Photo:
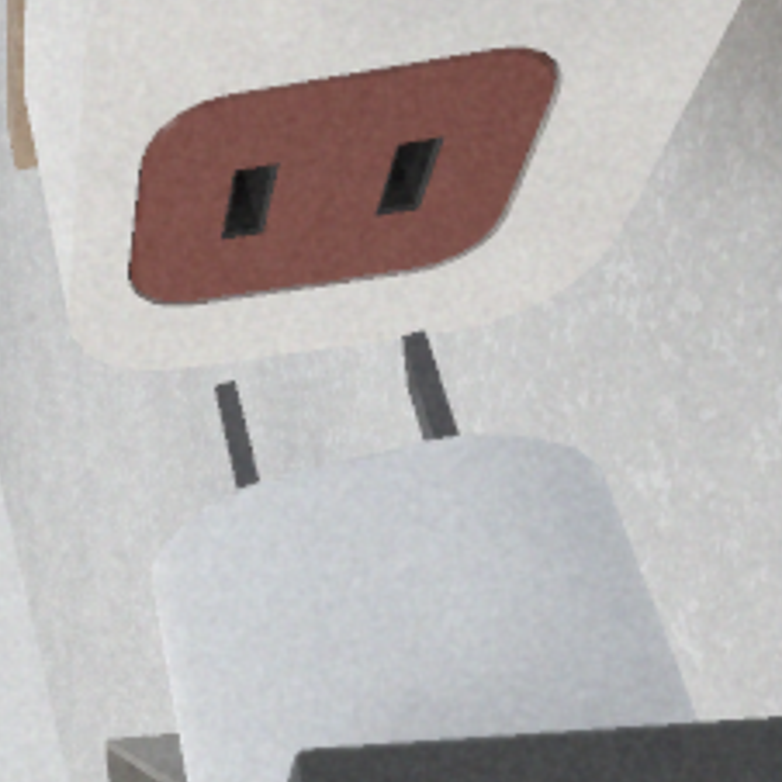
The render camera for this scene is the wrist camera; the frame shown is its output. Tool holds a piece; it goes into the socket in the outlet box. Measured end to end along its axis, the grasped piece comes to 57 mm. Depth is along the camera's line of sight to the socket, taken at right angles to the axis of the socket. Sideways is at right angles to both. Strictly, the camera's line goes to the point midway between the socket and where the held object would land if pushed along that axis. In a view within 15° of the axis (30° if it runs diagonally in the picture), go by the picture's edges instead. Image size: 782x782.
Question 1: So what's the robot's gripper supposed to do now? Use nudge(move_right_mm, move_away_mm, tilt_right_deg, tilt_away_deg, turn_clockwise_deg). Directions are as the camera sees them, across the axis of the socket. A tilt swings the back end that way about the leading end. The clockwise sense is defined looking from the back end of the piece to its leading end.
nudge(4.5, 8.0, 1, 3, 15)

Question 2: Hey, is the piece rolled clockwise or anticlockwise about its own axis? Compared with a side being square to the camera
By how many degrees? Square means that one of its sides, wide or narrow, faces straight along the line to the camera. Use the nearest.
Clockwise, 2.5°

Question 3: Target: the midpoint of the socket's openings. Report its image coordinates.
(328, 190)

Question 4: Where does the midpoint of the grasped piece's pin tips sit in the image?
(320, 380)

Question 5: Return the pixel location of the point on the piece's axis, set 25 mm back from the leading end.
(399, 674)

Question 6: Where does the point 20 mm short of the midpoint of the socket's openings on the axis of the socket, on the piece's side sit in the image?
(388, 377)

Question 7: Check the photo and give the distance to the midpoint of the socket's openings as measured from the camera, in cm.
14.2 cm

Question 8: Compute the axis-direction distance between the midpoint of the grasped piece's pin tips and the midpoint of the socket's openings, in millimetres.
23.7 mm

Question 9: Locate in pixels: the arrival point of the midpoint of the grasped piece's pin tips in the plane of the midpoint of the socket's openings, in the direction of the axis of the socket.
(252, 151)

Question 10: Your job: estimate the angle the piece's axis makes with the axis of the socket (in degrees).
3.4°
